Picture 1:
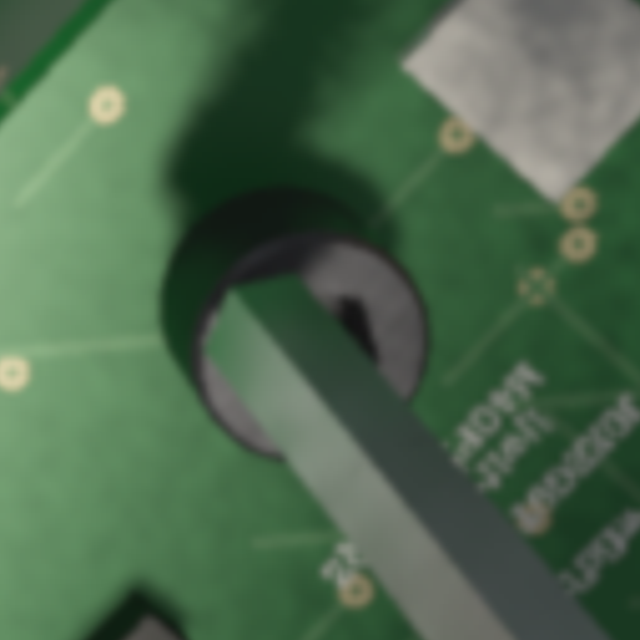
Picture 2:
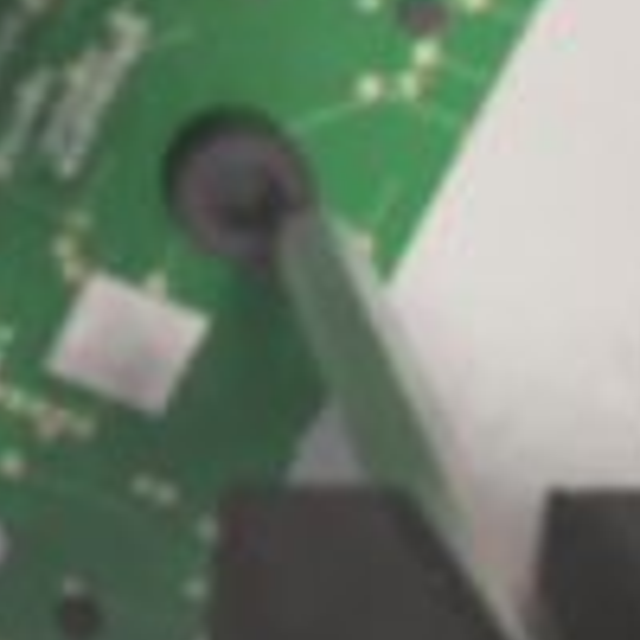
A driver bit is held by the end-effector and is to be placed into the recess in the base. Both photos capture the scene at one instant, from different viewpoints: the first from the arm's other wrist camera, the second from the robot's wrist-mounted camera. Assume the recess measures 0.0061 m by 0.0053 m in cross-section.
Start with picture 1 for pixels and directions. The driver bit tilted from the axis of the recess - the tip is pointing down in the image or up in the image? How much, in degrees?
3° up
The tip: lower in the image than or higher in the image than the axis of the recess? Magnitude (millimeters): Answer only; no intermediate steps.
3 mm higher
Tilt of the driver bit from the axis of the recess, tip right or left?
Left
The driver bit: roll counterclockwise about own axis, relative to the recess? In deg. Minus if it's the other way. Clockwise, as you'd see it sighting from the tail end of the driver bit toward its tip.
22
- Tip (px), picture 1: [268, 333]
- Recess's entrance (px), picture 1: [313, 351]
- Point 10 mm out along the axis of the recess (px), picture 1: [368, 424]
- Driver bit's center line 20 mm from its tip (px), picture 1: [413, 513]
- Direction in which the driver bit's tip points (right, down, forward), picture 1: [-0.10, -0.40, 0.91]
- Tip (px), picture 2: [314, 240]
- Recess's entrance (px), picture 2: [246, 199]
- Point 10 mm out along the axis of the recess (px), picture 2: [270, 239]
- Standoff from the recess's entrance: 6 mm
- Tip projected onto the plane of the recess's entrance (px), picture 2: [299, 217]
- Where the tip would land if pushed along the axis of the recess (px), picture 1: [239, 294]
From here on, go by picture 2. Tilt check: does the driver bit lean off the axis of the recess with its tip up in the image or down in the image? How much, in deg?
1° down
